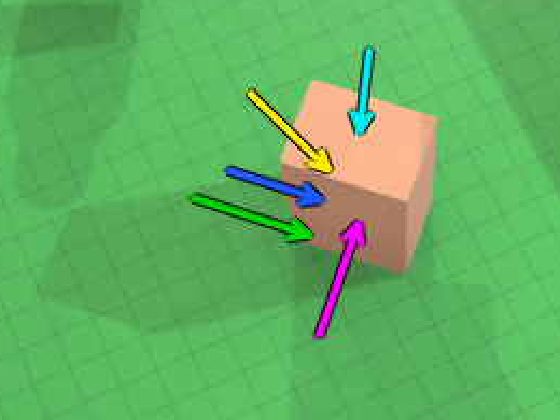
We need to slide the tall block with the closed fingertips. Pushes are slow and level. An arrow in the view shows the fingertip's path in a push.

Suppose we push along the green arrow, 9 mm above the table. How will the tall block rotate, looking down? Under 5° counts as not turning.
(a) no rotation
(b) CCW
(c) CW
b
